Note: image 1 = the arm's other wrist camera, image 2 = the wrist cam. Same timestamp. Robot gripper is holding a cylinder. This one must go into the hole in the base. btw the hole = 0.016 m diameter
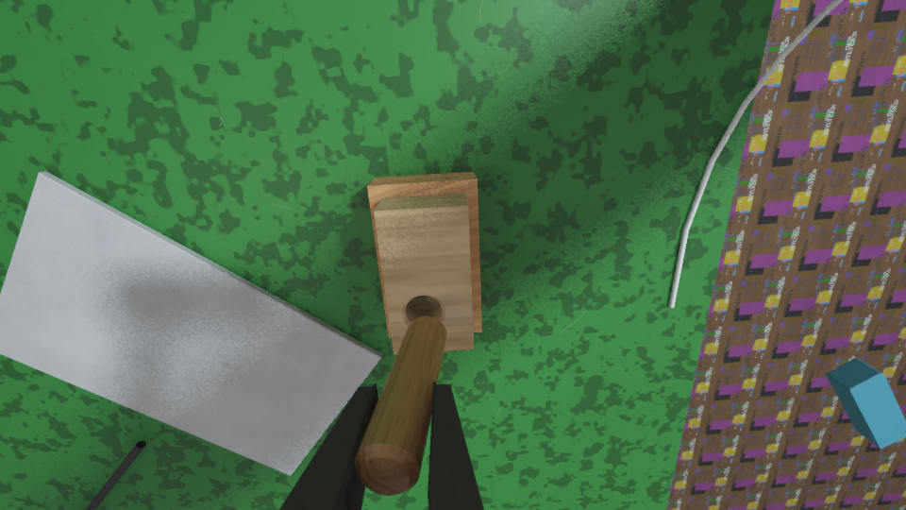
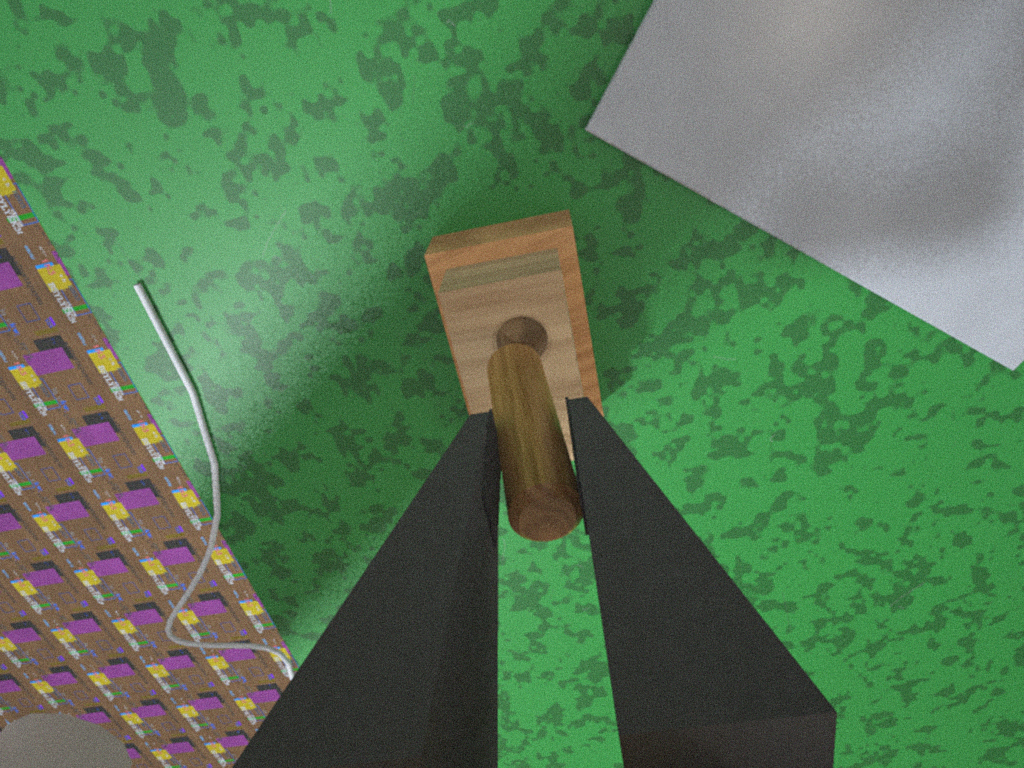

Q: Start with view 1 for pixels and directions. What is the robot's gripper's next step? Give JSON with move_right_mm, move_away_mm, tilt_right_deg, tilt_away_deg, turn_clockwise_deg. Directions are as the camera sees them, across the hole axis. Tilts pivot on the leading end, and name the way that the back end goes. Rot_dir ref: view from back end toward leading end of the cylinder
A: {"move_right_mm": -2.2, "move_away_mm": 0.4, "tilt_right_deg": 7, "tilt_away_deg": 2, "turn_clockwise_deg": 0}
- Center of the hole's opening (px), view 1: [423, 313]
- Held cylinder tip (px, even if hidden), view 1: [427, 331]
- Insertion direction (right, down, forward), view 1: [-0.03, -0.37, 0.93]
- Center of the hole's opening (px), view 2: [521, 342]
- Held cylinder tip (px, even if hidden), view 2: [513, 364]
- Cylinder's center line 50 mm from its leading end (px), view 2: [538, 475]
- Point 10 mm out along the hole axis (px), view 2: [521, 357]
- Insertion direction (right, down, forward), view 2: [0.03, -0.48, 0.87]
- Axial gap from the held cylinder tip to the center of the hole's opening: 14.0 mm
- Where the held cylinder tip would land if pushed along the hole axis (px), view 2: [514, 343]
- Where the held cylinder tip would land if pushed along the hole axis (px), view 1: [428, 312]
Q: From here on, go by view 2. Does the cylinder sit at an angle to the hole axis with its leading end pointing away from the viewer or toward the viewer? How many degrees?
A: Toward, 1°
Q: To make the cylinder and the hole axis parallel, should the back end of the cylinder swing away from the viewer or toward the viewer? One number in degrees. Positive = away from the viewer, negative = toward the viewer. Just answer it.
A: -1
